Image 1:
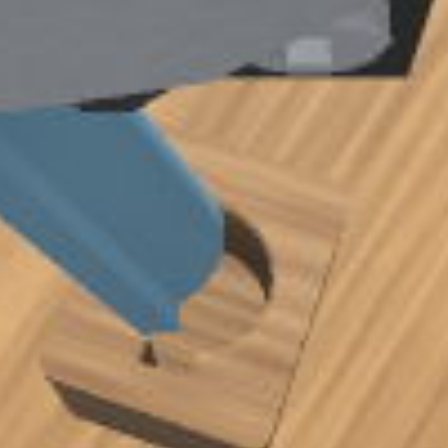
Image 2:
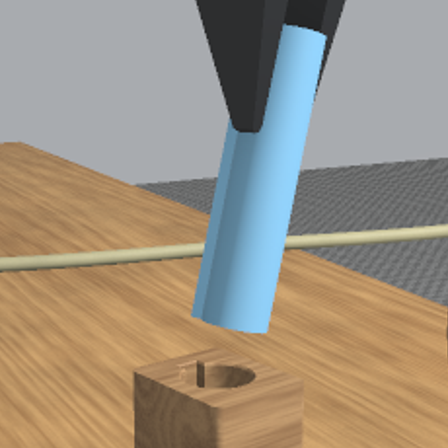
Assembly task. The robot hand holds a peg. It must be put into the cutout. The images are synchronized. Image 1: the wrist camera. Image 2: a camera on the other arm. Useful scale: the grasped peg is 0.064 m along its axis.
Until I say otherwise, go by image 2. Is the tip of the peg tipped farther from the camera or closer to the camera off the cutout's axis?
Closer

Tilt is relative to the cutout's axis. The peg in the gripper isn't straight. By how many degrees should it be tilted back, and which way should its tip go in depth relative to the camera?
11°, tip away from the camera

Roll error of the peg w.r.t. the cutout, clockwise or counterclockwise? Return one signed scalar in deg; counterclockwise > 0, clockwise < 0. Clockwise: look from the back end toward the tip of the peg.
+26

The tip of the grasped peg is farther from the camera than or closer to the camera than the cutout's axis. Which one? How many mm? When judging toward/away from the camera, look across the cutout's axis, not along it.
Farther, 2.8 mm

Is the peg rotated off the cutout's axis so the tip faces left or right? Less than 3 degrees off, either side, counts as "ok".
Left

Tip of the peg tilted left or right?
Left

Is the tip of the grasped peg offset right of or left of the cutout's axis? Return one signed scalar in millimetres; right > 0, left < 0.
+3.6

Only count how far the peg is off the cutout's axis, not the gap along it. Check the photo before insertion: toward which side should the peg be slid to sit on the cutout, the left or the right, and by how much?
The left, 3.6 mm
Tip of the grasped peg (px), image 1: [154, 239]
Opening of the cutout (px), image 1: [197, 278]
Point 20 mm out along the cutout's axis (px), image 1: [194, 233]
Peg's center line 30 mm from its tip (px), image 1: [49, 132]
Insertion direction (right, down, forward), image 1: [0.00, 0.30, 0.95]
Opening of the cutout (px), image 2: [217, 375]
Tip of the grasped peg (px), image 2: [233, 325]
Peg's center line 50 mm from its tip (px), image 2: [279, 96]
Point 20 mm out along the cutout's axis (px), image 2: [217, 286]
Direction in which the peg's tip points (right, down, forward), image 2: [-0.18, 0.98, 0.09]
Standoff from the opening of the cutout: 10.4 mm
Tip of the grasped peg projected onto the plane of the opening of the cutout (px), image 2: [233, 371]
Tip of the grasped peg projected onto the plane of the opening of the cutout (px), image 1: [158, 262]

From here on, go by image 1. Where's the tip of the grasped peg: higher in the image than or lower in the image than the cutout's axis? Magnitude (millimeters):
Higher, 1.7 mm

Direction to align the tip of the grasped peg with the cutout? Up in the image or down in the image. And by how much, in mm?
Down, 1.7 mm

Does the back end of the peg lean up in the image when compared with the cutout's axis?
Yes
